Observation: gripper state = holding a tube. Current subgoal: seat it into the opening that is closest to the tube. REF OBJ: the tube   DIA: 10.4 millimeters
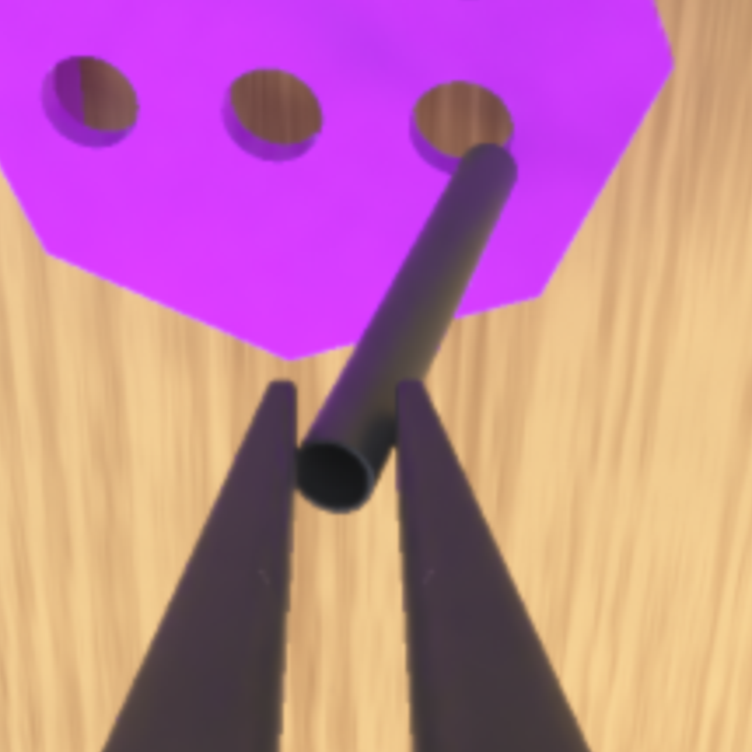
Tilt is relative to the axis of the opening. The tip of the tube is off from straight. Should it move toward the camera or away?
toward

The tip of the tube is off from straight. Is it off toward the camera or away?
away

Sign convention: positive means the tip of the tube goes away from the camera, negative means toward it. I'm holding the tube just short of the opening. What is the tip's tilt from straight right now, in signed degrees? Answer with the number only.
3

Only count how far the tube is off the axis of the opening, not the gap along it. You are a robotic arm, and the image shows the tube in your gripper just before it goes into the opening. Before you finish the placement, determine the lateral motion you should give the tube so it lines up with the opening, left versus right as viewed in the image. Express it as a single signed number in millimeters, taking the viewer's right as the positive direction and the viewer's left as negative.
-6 mm

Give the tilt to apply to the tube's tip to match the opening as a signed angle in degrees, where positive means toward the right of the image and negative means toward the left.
-7°

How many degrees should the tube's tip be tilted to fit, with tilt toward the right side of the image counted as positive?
-7°

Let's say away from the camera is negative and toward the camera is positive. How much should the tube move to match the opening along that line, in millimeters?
+2 mm
